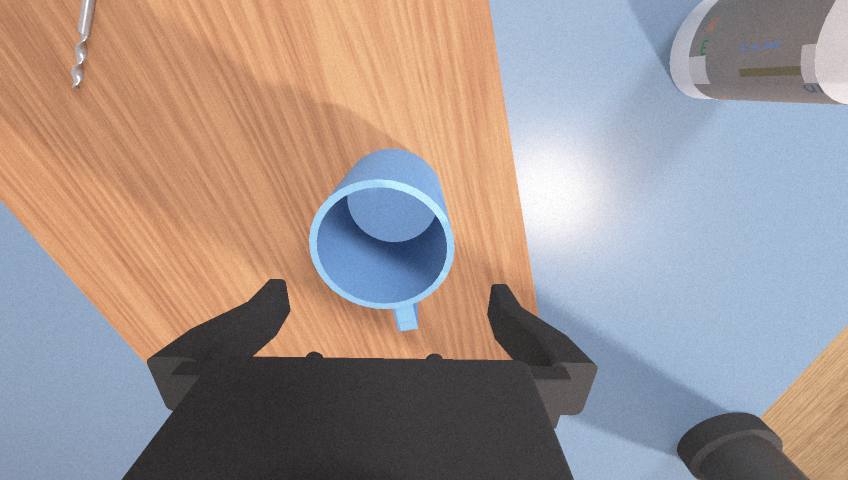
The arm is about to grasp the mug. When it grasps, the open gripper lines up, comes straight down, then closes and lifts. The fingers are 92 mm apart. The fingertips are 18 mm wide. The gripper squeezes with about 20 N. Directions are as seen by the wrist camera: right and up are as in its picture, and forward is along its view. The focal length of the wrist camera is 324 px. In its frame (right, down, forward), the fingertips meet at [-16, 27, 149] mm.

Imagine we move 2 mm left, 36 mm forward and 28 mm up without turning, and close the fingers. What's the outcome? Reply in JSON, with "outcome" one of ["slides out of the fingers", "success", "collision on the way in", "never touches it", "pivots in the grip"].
{"outcome": "success"}

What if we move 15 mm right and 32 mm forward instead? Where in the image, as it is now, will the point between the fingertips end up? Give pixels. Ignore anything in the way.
[421, 288]

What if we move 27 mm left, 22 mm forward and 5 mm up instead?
[343, 281]

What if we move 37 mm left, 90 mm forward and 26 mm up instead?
[352, 241]

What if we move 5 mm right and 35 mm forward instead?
[404, 287]

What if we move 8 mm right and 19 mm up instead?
[407, 256]

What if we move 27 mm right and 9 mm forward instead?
[446, 295]

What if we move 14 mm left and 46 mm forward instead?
[374, 284]

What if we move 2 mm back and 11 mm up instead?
[389, 274]
